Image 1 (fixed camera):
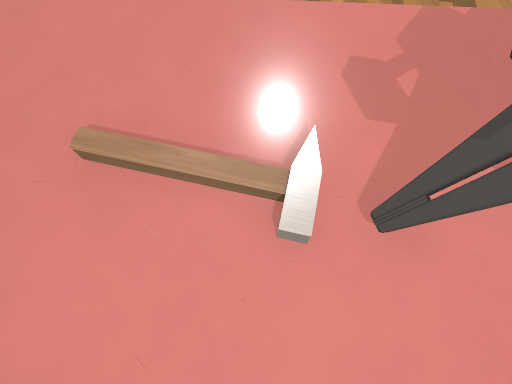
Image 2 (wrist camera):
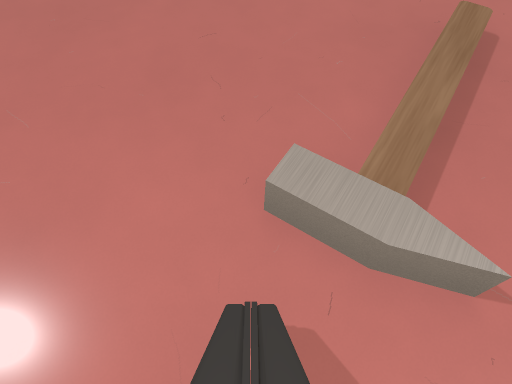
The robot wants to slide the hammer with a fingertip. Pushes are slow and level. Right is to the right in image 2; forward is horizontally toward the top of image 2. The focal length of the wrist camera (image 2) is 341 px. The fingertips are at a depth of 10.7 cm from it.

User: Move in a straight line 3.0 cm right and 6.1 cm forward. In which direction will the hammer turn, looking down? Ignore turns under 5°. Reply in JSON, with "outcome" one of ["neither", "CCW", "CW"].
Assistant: {"outcome": "CW"}

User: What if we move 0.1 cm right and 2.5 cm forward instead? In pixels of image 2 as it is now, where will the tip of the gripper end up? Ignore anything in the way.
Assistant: (253, 246)

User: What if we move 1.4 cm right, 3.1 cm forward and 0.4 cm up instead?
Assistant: (290, 227)
